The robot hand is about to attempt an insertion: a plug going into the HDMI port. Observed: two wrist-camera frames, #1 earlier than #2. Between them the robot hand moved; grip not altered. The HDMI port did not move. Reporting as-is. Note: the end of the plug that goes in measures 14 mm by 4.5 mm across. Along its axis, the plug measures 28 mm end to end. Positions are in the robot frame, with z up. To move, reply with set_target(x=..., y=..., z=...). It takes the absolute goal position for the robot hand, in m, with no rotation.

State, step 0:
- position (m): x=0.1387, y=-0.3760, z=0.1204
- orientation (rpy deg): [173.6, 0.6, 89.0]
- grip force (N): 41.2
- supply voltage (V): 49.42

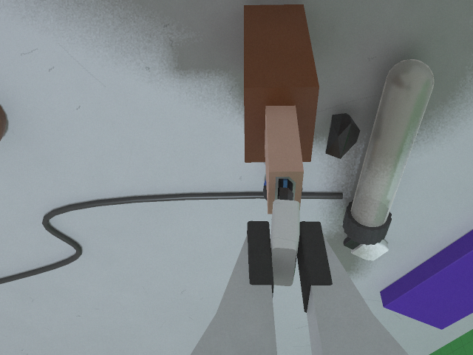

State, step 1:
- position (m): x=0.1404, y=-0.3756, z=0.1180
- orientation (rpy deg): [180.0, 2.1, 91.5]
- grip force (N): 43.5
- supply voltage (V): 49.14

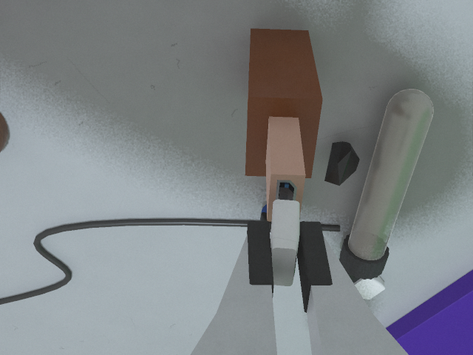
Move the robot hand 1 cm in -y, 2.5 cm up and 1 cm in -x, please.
set_target(x=0.1304, y=-0.3856, z=0.1430)
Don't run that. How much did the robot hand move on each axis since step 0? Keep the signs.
x=0.0017, y=0.0004, z=-0.0024
